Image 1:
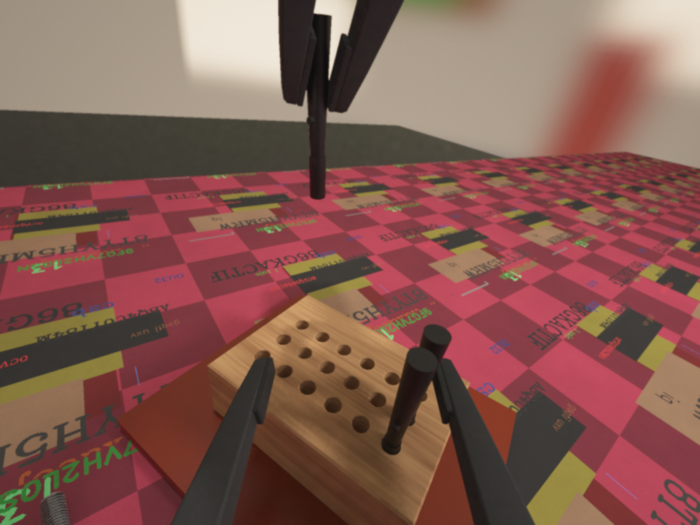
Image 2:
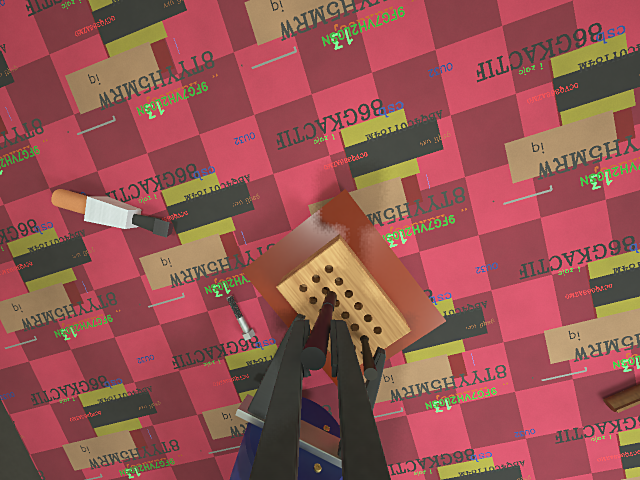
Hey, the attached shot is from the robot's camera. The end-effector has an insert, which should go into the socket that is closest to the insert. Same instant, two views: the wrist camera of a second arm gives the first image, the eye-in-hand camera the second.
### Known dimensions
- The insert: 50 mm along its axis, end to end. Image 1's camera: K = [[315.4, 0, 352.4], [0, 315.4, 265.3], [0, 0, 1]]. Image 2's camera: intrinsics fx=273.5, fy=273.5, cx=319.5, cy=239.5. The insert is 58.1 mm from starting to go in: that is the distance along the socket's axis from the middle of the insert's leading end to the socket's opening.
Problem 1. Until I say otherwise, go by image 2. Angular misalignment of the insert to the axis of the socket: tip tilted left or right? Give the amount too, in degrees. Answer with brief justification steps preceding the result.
Tip at (331, 296)
50 mm back along its center line: (313, 357)
If it were straight, that would be at (327, 355)
The difference has a component of 14.1 px left
At about 3.29 px/mm, that's 14.1 / 3.29 = 4.3 mm
Its rear end leans asin(4.3 / 50) = 5° that way, so its tip points right
Answer: Right, 5°
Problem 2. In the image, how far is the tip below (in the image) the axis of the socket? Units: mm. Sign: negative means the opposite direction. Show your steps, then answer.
Tip at (331, 296), socket at (328, 269)
Gap along the axis ≈ 58.1 mm
Pushed straight in, it lands at (333, 266)
Its miss has a component of 3.0 px up in the image
Scale that way ≈ 1.4 px/mm
Offset = 3.0 / 1.4 = 2.1 mm
Answer: -2.1
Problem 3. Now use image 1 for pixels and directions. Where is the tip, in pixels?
(317, 196)
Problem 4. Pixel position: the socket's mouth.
(301, 324)
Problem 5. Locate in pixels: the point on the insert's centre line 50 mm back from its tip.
(317, 16)
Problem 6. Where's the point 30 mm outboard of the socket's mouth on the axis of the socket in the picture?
(305, 267)
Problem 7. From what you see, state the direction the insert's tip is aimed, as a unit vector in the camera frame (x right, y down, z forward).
[-0.06, 0.82, 0.57]
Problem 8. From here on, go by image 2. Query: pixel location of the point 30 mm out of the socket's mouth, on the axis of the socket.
(327, 282)
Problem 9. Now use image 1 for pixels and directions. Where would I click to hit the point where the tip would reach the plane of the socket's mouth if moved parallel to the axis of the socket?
(307, 320)
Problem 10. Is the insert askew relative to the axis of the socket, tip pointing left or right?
Right
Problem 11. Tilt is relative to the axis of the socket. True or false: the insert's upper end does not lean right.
true
